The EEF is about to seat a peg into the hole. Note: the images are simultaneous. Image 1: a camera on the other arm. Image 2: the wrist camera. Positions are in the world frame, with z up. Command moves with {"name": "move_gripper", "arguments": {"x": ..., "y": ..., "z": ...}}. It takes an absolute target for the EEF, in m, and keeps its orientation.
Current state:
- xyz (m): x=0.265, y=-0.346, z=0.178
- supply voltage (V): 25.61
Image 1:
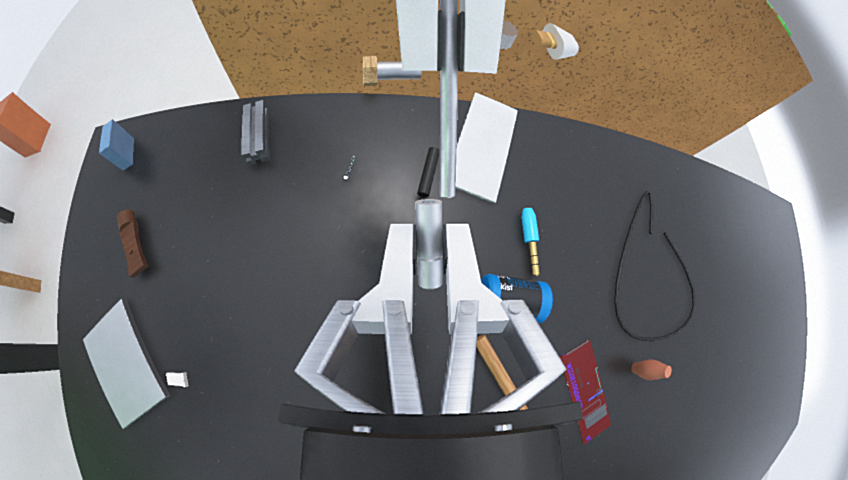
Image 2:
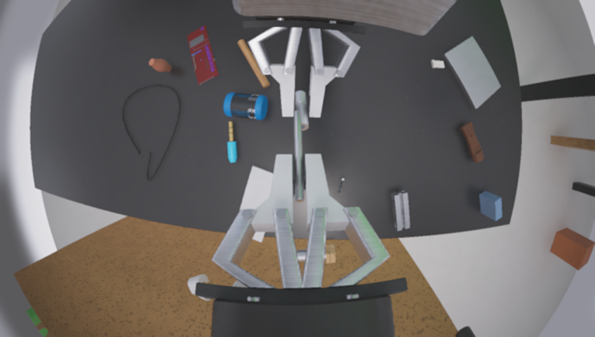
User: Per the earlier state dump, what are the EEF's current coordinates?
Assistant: x=0.265, y=-0.346, z=0.178
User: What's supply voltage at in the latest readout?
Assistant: 25.61 V
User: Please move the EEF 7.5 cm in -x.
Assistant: {"name": "move_gripper", "arguments": {"x": 0.190, "y": -0.346, "z": 0.178}}
